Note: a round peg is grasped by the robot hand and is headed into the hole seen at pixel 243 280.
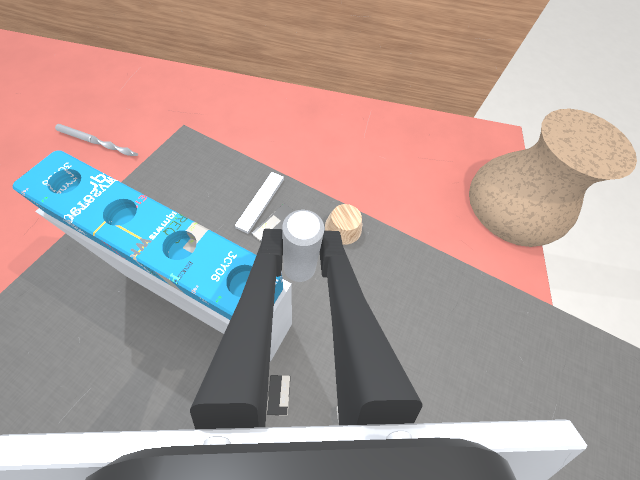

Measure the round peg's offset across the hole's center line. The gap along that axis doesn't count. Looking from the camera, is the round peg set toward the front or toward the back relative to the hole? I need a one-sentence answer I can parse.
It is set toward the back.
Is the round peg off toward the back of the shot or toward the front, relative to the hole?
Toward the back
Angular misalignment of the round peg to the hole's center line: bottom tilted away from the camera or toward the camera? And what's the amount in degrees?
Toward, 0.4 deg
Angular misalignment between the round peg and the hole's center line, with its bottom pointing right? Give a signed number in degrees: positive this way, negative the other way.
-1.2
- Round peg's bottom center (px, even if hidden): (299, 267)
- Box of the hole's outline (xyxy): [226, 264, 260, 296]
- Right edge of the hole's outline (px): (260, 277)
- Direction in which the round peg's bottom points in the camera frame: [-0.10, 0.46, 0.88]
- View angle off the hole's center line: 21.1 deg
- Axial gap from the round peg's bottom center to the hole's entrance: 0.3 mm
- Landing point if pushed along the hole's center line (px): (299, 268)
